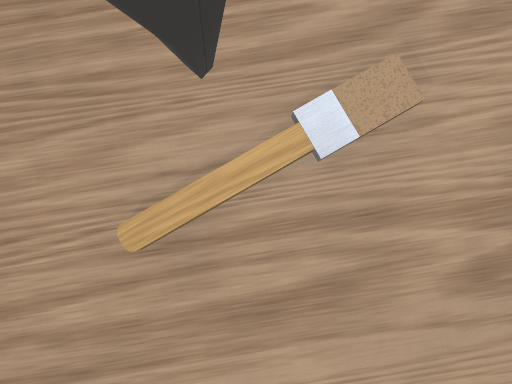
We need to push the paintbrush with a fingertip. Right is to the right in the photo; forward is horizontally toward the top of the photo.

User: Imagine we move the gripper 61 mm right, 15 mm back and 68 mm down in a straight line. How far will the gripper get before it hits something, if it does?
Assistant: About 84 mm
